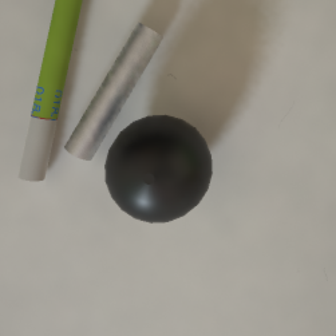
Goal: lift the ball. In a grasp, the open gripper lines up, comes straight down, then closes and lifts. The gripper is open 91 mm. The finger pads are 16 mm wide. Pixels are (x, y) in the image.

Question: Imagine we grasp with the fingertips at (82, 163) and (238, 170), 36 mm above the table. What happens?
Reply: It's held firmly, and lifts cleanly.
